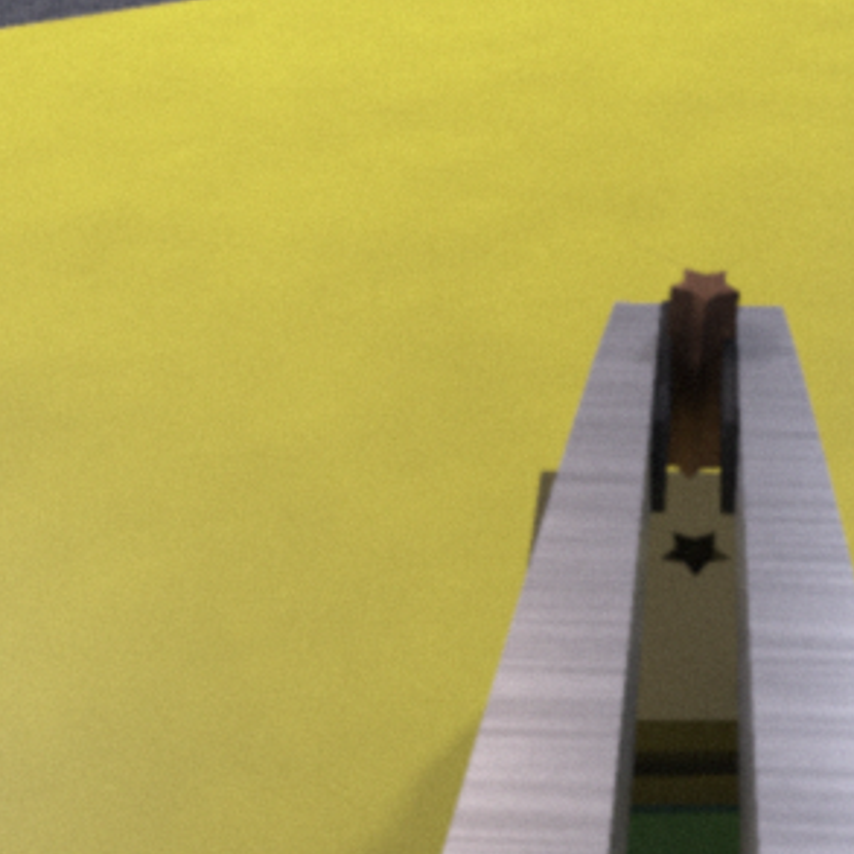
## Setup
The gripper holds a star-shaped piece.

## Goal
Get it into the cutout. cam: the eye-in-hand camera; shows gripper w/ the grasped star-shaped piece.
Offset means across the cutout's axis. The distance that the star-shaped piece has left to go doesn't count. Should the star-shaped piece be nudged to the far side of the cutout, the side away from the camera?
Yes

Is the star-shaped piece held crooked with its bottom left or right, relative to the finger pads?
Left
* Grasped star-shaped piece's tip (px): (689, 459)
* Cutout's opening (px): (695, 551)
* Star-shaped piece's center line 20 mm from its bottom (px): (702, 315)
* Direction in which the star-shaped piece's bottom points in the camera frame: [-0.06, 0.85, 0.52]
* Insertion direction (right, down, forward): [-0.01, 0.87, 0.49]
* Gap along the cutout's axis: 19.0 mm
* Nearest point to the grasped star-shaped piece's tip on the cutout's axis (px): (698, 432)
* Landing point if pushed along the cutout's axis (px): (686, 581)
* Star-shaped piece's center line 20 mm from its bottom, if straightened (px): (693, 312)
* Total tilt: 3.4°
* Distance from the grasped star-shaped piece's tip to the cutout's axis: 5.7 mm
